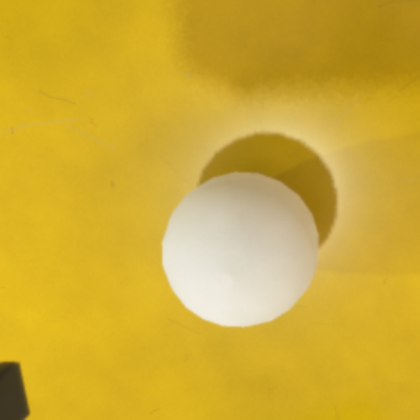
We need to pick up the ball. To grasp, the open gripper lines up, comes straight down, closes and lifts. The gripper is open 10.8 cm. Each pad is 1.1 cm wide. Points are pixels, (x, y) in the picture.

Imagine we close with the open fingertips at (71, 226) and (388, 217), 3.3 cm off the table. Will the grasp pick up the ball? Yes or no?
Yes
